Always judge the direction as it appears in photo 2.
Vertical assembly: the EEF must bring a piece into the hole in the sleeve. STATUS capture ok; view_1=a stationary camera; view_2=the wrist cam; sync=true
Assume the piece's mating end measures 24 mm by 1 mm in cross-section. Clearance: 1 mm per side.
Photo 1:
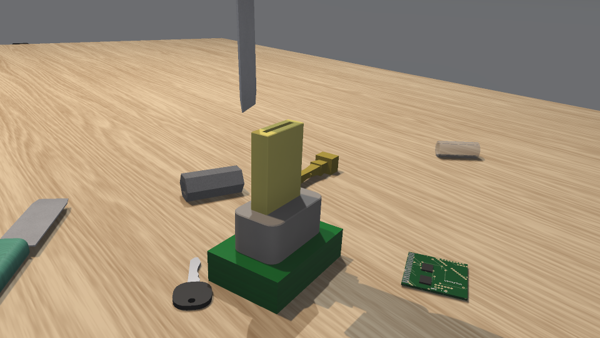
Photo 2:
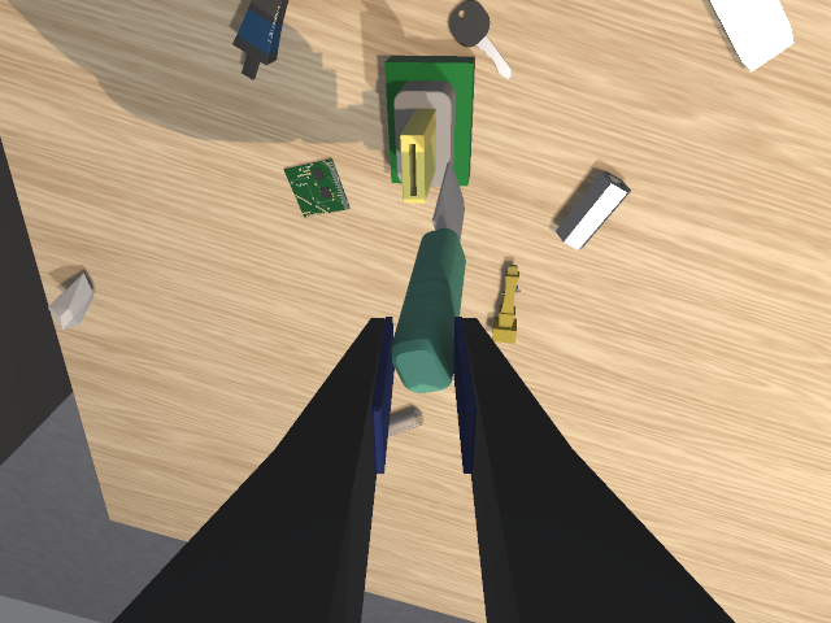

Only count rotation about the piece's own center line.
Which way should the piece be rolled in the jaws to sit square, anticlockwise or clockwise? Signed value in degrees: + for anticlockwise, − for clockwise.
-20
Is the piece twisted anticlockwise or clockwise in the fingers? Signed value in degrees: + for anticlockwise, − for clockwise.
20
